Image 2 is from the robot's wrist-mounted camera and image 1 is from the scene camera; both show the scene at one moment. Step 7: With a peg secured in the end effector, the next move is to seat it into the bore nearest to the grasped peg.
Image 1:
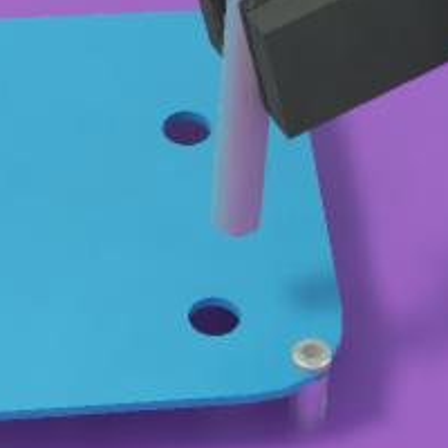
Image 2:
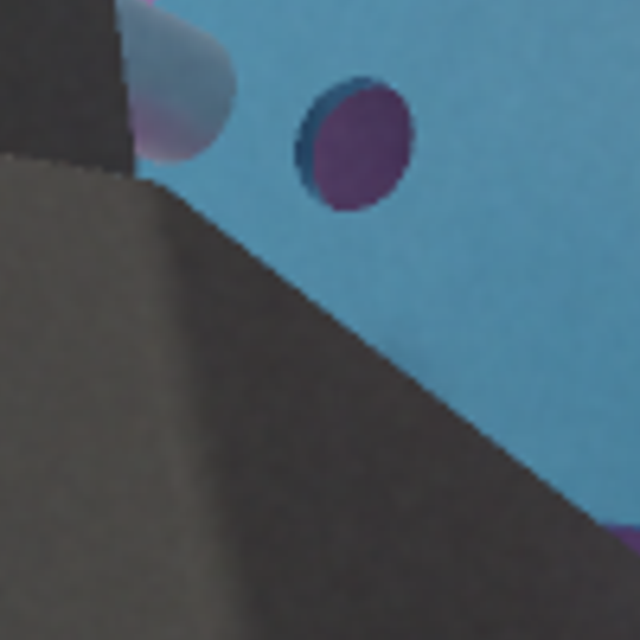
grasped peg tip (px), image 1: (236, 219)
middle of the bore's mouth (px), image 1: (214, 316)
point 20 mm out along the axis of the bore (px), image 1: (218, 216)
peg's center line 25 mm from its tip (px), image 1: (247, 77)
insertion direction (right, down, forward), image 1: [-0.09, 0.67, 0.74]
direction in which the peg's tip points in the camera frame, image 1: [-0.11, 0.71, 0.70]
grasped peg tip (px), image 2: (175, 94)
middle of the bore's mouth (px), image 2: (353, 144)
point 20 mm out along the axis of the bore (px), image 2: (135, 30)
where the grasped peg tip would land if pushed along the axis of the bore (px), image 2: (369, 191)
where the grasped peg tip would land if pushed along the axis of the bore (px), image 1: (231, 308)
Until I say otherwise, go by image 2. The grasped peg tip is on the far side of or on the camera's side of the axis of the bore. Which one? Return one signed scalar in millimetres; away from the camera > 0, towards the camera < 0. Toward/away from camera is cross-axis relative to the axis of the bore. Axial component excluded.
-2.2
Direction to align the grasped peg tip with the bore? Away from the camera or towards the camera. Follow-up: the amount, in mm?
away, 2.2 mm
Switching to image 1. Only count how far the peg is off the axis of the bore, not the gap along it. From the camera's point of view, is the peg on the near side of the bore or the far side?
The far side.
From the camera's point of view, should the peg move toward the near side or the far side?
Toward the near side.
